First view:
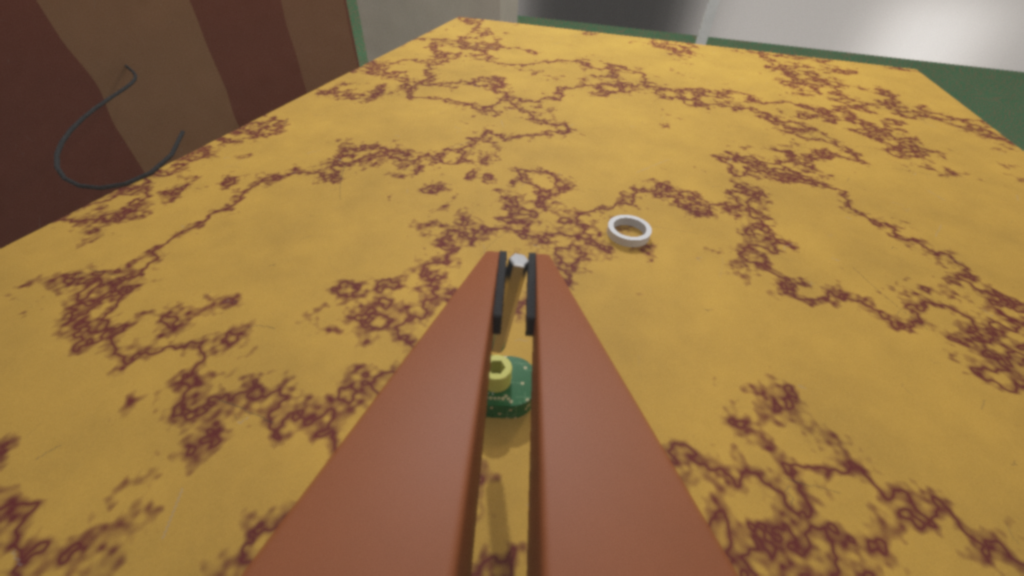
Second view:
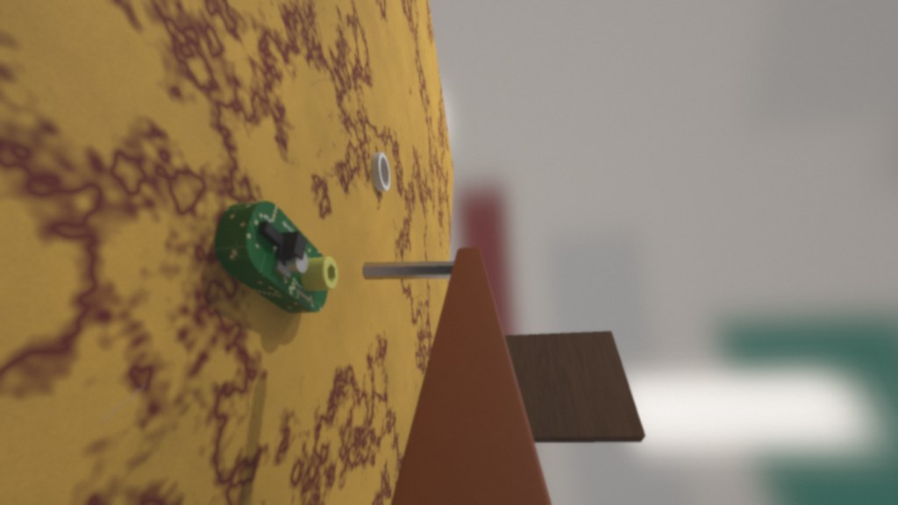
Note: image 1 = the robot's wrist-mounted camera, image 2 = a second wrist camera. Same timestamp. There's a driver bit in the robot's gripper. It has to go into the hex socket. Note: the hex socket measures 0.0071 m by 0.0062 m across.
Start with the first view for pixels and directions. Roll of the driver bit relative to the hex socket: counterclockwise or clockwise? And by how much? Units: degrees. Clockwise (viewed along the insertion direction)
Clockwise, 1°
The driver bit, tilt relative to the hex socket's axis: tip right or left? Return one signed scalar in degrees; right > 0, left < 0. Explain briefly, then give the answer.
Tip at (496, 347)
30 mm back along its center line: (511, 289)
If it were straight, that would be at (497, 289)
The difference has a component of 14.0 px right
At about 3.12 px/mm, that's 14.0 / 3.12 = 4.5 mm
Its rear end leans asin(4.5 / 30) = 9° that way, so its tip points left
=> -9
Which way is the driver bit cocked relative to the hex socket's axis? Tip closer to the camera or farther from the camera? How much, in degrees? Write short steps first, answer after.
If it were straight, the driver bit would be seen about 38° from end-on
It's seen about 39° from end-on
Its rear end leans 39 - 38 = 1° farther from the camera, so its tip points closer to the camera
=> Closer, 1°
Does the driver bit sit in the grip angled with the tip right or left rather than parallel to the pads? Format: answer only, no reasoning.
Left
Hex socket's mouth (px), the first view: (496, 366)
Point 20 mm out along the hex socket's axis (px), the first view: (497, 334)
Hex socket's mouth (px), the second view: (331, 273)
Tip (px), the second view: (364, 270)
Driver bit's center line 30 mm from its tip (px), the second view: (446, 269)
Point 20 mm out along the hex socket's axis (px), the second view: (384, 269)
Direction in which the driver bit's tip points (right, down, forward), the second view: [-1.00, 0.01, -0.02]
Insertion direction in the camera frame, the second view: [-0.99, 0.07, 0.12]
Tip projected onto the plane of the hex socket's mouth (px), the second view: (331, 273)
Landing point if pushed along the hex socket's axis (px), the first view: (496, 366)
